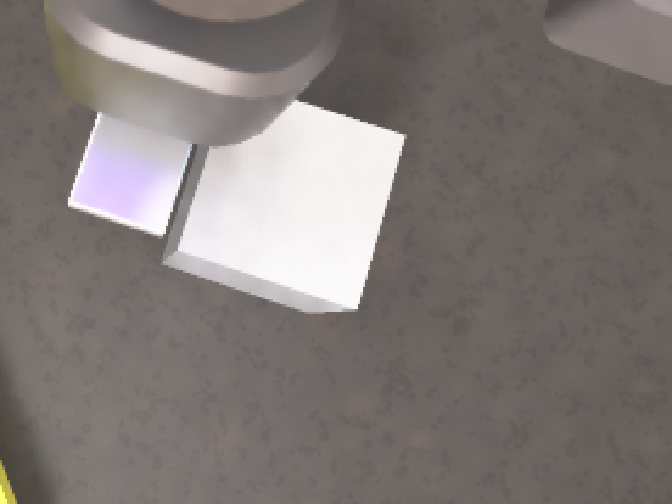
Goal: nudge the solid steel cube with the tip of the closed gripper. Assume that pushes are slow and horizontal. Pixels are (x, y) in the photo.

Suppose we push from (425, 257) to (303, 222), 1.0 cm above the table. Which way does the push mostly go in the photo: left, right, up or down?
left

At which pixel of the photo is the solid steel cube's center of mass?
(272, 204)

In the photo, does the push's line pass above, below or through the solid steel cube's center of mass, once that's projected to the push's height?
Through it

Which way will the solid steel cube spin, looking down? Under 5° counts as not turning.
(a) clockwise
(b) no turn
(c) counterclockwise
b
